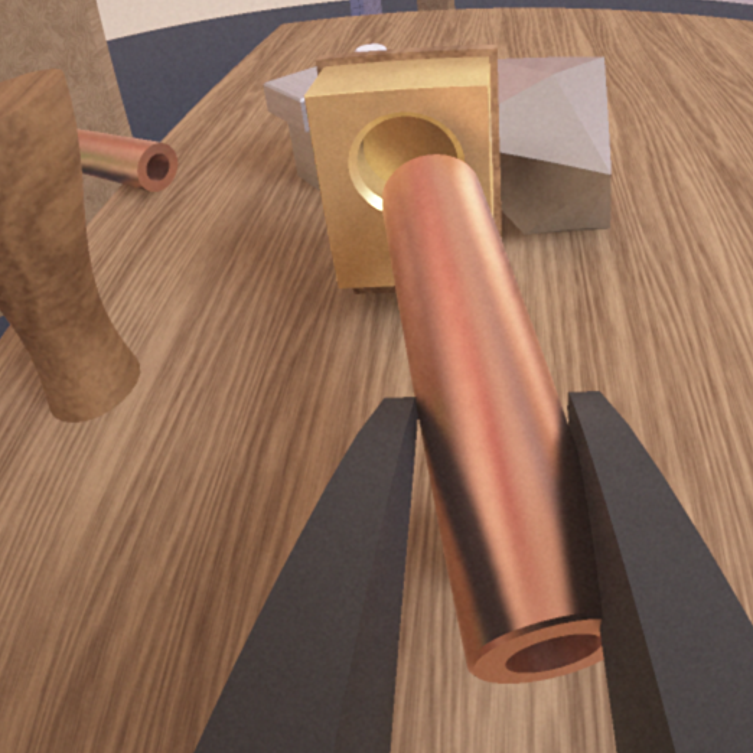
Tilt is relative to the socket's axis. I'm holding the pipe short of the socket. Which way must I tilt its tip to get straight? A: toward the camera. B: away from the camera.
B

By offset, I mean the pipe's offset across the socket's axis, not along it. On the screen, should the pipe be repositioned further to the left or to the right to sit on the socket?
It should be repositioned further to the left.

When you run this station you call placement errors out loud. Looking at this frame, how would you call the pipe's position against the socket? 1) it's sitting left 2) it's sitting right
2

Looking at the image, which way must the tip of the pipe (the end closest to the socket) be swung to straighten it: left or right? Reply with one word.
right
